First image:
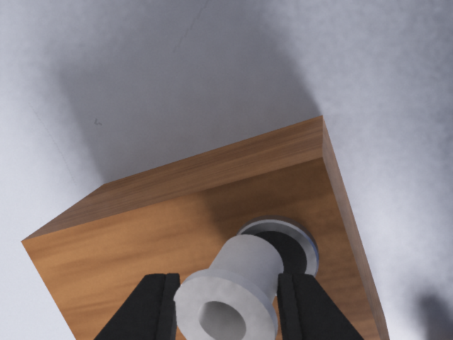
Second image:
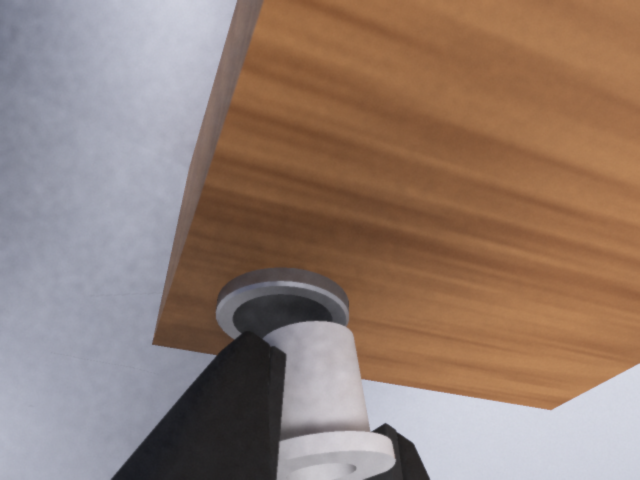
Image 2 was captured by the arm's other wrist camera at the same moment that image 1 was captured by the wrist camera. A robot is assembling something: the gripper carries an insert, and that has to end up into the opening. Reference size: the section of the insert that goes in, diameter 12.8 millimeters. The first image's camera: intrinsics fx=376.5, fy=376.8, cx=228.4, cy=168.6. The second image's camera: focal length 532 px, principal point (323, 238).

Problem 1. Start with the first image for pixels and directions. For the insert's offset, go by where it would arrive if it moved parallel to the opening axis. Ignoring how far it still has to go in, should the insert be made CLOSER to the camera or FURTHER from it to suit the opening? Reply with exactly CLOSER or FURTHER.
CLOSER
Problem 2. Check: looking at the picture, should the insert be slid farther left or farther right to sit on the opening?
Farther right
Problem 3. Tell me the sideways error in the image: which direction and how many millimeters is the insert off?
Left, 4.0 mm
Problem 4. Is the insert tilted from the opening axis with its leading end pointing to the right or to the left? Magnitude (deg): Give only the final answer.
6.1° right
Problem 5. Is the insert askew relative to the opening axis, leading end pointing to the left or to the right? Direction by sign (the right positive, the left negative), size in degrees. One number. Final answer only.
+6.1
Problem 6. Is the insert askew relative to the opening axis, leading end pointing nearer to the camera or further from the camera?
nearer
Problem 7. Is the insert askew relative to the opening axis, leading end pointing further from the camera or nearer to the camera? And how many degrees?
3.7° nearer
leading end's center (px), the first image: (251, 263)
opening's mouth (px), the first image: (273, 260)
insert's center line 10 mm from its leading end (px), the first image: (234, 296)
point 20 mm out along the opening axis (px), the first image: (257, 334)
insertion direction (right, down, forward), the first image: [0.23, -0.33, 0.92]
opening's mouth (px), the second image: (282, 321)
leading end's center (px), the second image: (306, 344)
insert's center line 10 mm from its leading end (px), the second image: (315, 419)
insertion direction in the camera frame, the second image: [-0.01, -0.77, 0.63]
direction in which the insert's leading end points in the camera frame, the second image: [-0.13, -0.80, 0.59]
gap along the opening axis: 1.9 mm
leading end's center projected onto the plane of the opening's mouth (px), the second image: (306, 331)
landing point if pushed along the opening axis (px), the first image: (252, 257)
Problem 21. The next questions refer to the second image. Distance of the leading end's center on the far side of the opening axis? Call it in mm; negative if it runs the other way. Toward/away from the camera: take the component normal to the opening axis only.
+2.6
